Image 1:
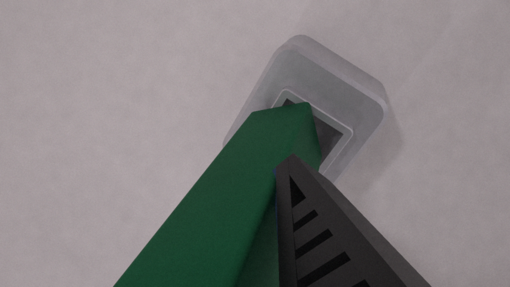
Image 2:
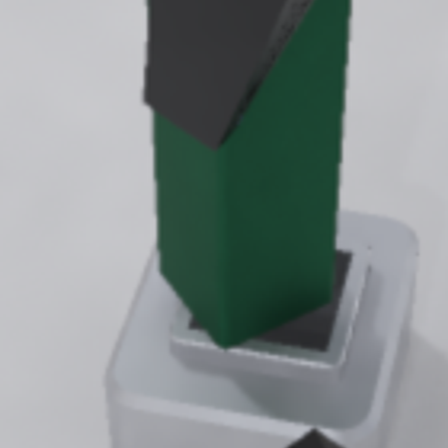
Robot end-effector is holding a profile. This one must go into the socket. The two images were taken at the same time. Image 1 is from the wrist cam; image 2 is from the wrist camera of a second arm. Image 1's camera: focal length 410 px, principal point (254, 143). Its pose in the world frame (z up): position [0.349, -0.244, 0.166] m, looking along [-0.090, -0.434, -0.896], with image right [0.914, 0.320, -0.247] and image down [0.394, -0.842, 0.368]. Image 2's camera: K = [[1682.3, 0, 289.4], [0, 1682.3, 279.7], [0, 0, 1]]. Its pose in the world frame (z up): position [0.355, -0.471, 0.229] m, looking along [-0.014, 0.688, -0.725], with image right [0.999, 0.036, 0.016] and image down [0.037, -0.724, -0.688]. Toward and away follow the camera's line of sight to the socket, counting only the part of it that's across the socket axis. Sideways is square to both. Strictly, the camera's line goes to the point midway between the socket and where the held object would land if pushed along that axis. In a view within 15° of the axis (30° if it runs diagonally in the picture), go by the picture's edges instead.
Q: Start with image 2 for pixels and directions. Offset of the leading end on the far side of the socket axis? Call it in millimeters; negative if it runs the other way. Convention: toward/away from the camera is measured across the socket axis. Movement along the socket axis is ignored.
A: 0.7

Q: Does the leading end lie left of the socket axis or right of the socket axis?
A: Left

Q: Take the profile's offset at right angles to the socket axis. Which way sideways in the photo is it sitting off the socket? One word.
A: left

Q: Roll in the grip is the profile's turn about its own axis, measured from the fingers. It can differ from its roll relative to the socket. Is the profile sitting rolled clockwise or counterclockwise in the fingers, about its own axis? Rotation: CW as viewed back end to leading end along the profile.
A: Clockwise
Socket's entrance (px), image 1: (297, 141)
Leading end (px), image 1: (286, 135)
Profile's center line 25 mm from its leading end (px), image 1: (270, 169)
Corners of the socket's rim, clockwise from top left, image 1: (286, 98), (343, 134), (307, 182), (254, 148)
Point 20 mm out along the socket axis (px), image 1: (286, 167)
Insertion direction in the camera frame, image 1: [0.25, -0.37, 0.90]
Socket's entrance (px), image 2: (272, 289)
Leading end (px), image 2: (244, 283)
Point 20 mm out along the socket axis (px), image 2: (273, 193)
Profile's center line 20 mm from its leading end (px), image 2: (245, 188)
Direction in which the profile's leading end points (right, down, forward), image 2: [-0.03, 0.68, 0.73]
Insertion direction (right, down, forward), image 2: [-0.02, 0.69, 0.73]
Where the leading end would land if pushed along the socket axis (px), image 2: (245, 286)
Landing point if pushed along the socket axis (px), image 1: (286, 135)

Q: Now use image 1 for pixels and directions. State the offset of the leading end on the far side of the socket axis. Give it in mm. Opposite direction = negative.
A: -0.4

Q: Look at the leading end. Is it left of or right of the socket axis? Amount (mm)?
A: Left, 4.2 mm
